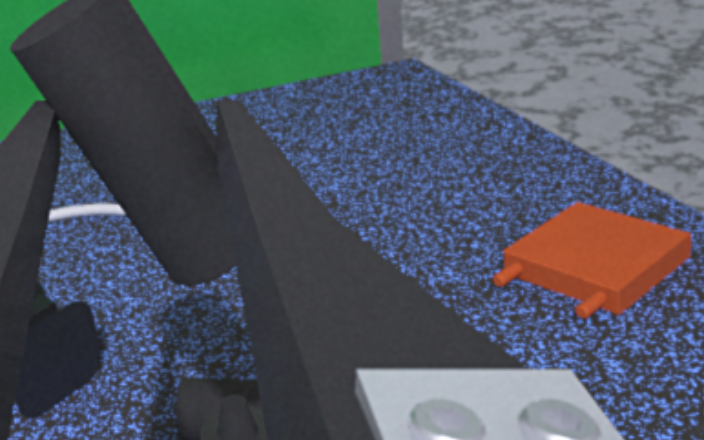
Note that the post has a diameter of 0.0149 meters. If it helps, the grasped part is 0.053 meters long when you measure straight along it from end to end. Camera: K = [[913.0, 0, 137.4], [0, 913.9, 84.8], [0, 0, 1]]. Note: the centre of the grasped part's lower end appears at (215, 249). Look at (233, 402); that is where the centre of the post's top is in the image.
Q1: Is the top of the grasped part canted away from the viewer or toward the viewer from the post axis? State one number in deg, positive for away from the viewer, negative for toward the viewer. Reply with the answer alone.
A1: -2

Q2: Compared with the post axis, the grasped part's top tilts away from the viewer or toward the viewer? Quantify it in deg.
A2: 2° toward

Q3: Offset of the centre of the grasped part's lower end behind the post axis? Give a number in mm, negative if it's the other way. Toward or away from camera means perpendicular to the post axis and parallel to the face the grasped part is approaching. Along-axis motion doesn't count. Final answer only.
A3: 14.1

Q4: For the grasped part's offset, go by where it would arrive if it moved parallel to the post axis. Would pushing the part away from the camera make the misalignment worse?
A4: Yes
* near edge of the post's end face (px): (234, 410)
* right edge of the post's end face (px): (246, 401)
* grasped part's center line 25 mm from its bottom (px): (144, 144)
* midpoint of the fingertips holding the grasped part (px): (137, 128)
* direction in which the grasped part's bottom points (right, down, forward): [0.53, 0.80, 0.28]
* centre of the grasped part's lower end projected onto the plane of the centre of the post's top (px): (229, 355)
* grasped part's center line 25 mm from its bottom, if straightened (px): (198, 124)
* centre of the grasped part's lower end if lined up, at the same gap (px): (218, 289)
